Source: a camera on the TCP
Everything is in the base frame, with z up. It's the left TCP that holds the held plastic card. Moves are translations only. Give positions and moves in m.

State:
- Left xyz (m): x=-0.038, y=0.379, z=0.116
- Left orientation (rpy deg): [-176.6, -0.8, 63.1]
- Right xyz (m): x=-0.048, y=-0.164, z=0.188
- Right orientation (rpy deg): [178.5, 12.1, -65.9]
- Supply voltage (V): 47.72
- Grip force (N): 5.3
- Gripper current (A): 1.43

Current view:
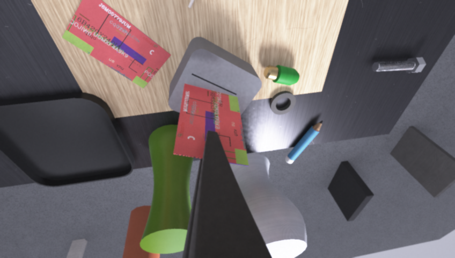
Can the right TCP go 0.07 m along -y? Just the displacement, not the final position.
x=0.000, y=-0.070, z=0.000

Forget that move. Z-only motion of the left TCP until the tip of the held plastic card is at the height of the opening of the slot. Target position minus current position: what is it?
x=0.000, y=0.000, z=-0.017
